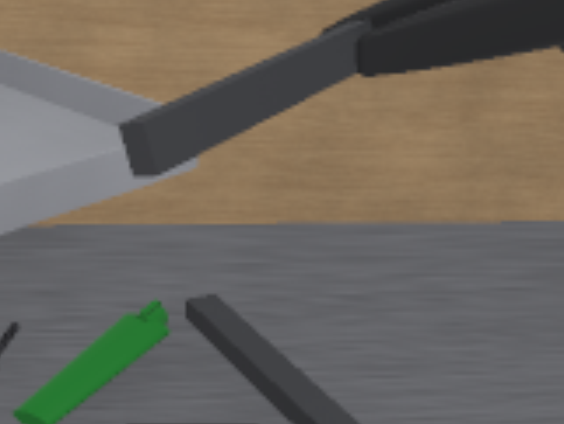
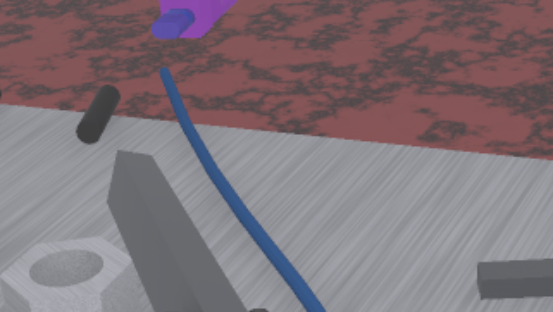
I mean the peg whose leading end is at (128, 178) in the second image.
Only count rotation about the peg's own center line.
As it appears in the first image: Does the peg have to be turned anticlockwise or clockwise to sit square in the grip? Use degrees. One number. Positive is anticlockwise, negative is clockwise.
-13
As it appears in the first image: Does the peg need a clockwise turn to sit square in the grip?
yes
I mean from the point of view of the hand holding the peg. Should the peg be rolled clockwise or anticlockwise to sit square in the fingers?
anticlockwise
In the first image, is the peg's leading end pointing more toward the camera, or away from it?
toward
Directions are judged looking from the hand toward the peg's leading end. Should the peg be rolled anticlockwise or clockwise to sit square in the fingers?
anticlockwise
